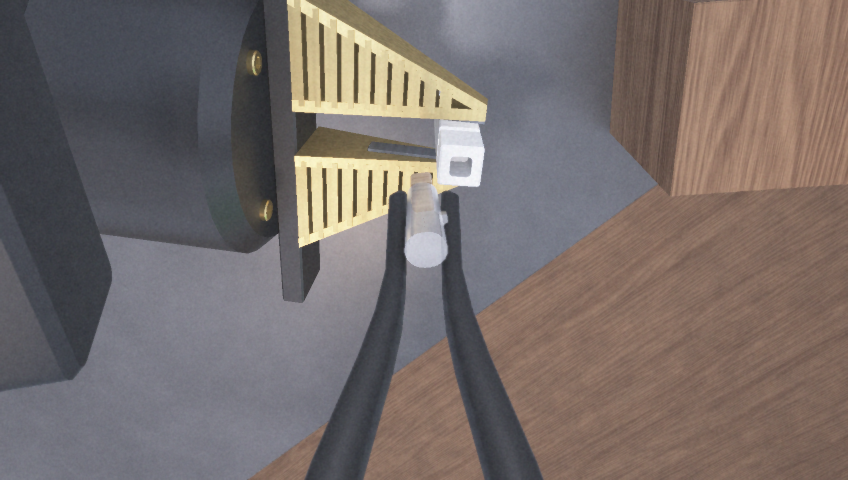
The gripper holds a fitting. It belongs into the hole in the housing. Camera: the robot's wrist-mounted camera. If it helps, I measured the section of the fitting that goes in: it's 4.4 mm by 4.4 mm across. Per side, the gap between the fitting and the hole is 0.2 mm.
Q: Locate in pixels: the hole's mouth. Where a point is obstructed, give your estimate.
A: (460, 166)
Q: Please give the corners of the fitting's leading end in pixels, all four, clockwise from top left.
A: (409, 173), (430, 171), (432, 190), (412, 193)
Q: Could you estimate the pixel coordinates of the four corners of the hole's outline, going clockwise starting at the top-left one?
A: (450, 155), (473, 157), (470, 177), (448, 176)
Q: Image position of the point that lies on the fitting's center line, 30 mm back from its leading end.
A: (425, 242)
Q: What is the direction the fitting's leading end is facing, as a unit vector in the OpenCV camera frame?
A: [-0.03, -0.42, 0.91]
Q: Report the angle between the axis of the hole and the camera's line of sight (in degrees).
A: 25°
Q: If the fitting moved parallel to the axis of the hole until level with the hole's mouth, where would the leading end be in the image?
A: (421, 177)
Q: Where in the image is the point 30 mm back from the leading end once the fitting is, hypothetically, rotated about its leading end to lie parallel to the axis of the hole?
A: (421, 261)
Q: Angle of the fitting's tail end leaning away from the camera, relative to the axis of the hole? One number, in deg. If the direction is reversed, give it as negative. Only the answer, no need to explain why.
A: -7
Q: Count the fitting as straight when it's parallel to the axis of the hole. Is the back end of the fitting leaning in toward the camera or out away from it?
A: toward
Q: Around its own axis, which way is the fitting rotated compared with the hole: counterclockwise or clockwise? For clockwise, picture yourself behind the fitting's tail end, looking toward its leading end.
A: Counterclockwise
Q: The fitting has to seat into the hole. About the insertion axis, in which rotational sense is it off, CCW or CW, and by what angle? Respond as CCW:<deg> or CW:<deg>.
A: CCW:10
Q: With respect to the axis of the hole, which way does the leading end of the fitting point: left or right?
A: Left
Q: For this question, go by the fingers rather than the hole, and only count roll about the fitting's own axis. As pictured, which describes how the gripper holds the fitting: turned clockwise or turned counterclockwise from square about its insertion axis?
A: It's held turned counterclockwise from square.
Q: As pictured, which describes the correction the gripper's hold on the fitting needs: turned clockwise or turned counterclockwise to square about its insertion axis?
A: It needs to be turned clockwise.
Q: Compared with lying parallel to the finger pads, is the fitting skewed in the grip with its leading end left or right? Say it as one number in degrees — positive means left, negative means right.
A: 1
